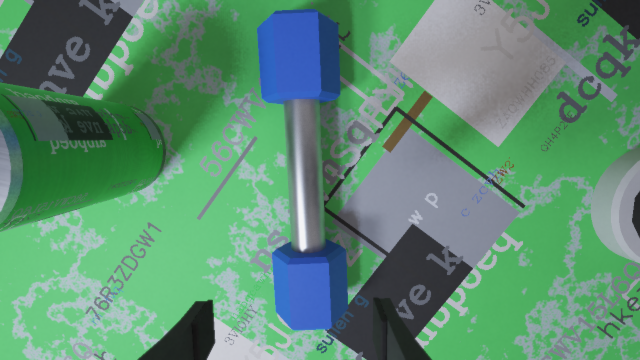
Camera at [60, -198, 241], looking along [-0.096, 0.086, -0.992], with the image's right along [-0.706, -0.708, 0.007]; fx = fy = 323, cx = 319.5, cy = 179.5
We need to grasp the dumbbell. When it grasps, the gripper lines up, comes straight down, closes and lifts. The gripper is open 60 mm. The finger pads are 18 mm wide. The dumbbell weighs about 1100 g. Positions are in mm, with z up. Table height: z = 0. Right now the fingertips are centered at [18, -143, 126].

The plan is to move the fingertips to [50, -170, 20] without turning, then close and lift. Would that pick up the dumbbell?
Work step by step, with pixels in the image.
Open fingertips: [255, 177] and [343, 176]
Their height above the table: 20 mm
Way in: clear.
The fingers overlap it by 15 mm from their tips.
Width at the pads: 24 mm
Once gripped, the pads press on it head-on.
Weight: about 1100 g
Center of mass: [305, 176], 1 mm horizontally from the middle of where it's gripped
The pads can hold that.
Answer: Yes
